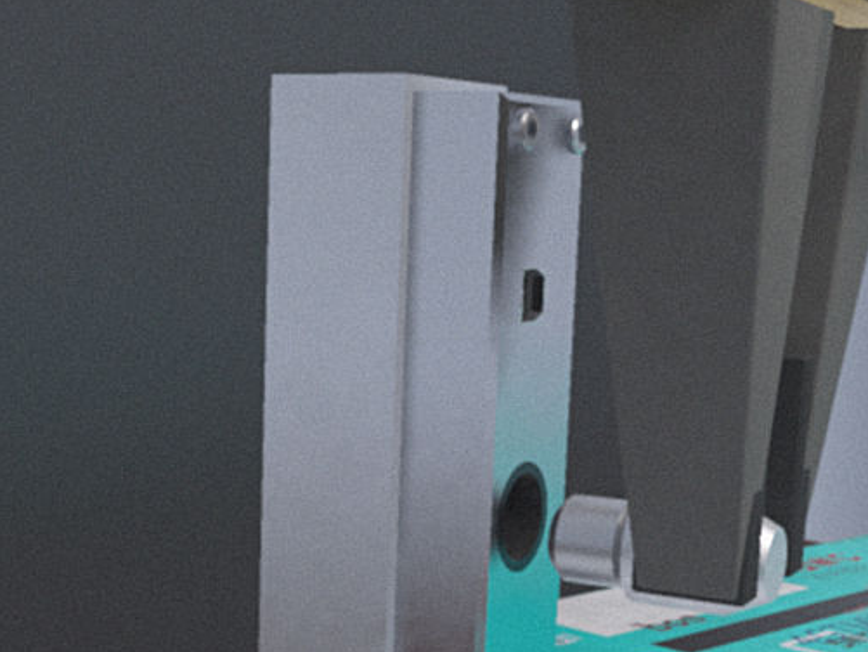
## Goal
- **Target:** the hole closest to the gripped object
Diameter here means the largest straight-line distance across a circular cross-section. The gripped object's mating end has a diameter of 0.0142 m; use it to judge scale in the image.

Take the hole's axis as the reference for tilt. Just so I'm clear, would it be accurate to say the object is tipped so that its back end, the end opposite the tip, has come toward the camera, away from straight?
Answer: No
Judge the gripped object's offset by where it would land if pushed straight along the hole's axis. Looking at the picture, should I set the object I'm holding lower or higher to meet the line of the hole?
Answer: higher
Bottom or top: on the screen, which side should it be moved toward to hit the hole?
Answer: top
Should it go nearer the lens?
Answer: Yes
